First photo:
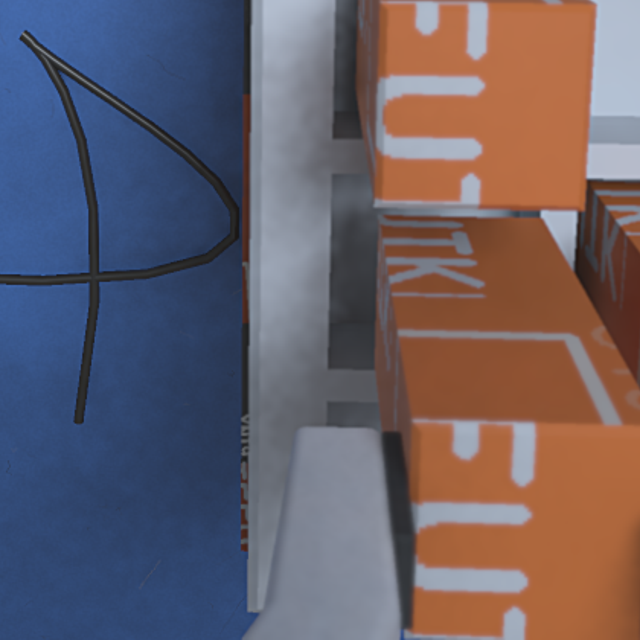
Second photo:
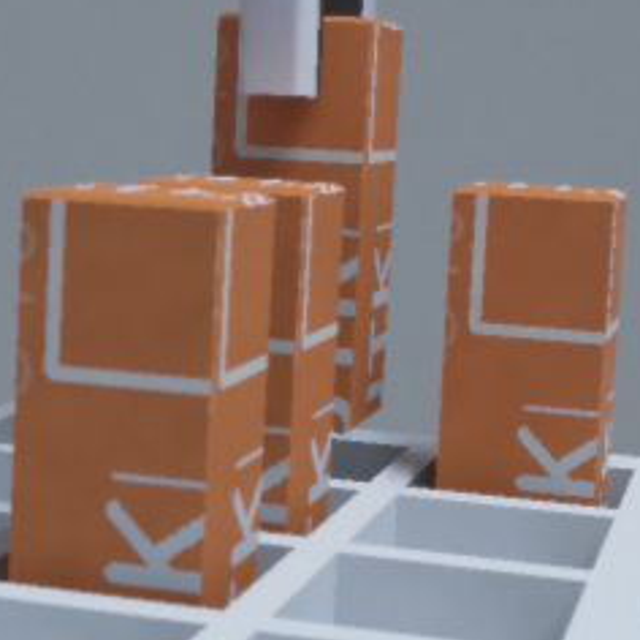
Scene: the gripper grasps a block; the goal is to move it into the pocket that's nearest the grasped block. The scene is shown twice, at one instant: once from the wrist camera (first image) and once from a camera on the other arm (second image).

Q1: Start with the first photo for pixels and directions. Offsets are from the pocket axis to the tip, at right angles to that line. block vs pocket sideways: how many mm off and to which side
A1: 3 mm, right
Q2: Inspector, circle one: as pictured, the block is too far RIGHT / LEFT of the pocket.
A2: Right
